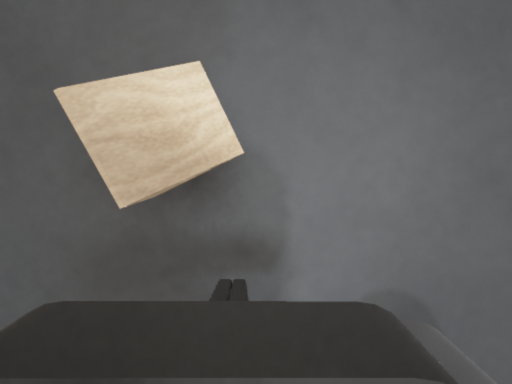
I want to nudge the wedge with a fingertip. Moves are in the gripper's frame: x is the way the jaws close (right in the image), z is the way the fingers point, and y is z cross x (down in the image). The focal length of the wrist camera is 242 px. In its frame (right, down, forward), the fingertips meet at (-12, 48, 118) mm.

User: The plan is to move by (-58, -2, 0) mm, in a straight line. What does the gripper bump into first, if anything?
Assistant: Nothing

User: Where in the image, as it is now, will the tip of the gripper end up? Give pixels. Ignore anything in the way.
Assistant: (113, 285)

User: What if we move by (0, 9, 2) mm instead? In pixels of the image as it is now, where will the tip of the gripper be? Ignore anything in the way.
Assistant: (232, 304)
